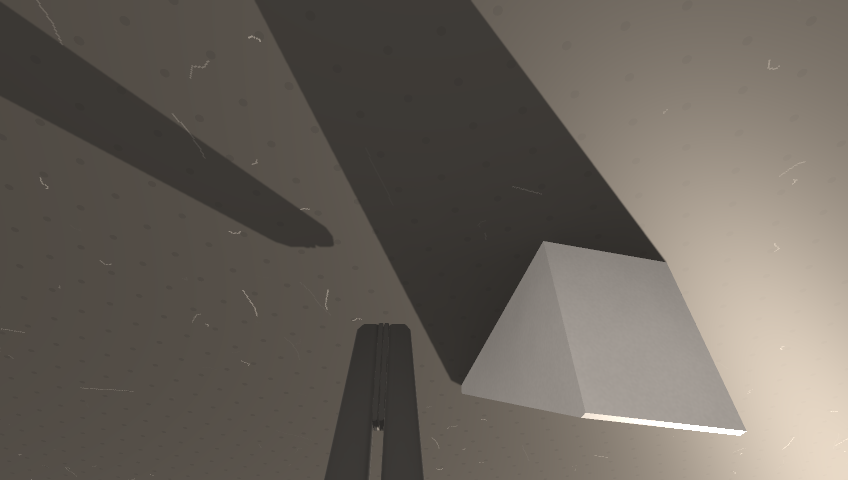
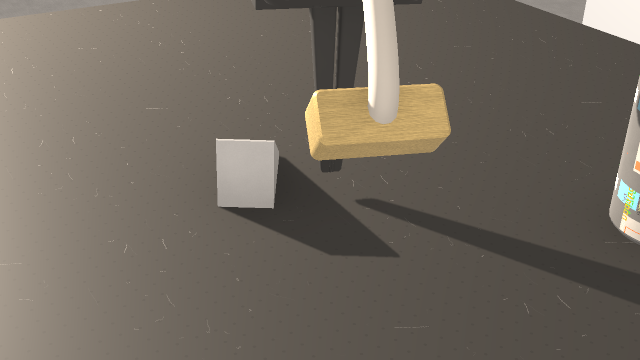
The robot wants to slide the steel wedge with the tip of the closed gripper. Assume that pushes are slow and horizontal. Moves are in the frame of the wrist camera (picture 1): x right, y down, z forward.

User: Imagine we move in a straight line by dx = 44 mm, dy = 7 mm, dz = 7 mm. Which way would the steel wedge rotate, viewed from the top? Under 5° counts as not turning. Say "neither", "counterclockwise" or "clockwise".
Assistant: neither
